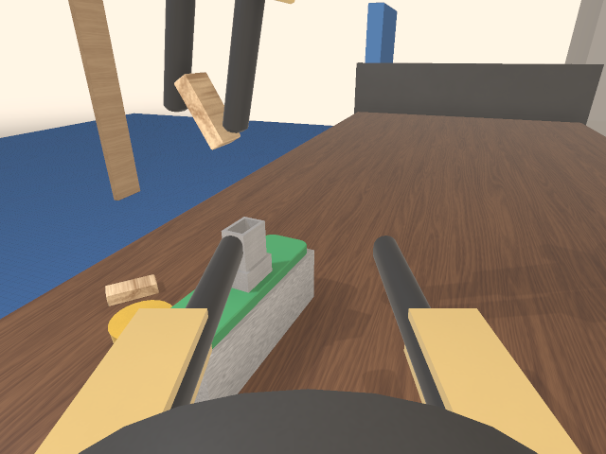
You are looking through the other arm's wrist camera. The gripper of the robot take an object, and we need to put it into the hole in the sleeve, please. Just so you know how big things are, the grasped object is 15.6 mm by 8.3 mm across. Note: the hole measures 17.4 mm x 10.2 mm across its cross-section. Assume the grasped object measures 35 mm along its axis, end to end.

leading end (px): [226, 143]
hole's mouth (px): [243, 225]
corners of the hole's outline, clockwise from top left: [226, 230], [244, 218], [260, 221], [242, 233]
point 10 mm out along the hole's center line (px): [242, 209]
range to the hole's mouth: 21.0 cm
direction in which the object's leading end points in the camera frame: [0.46, 0.87, 0.19]
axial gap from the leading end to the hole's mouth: 46.4 mm
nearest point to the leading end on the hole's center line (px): [237, 142]
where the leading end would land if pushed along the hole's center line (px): [234, 227]

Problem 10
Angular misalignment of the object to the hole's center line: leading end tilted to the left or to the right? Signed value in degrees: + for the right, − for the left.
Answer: 25

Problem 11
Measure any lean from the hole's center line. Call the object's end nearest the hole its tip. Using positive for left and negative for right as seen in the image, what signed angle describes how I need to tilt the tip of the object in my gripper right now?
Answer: 25°

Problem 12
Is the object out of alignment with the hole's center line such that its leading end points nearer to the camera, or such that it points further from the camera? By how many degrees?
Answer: 17° nearer

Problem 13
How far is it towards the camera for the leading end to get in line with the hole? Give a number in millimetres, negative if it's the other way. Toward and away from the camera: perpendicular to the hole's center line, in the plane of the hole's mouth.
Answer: -1.6

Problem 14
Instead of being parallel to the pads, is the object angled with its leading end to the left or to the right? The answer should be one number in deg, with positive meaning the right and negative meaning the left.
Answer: 43
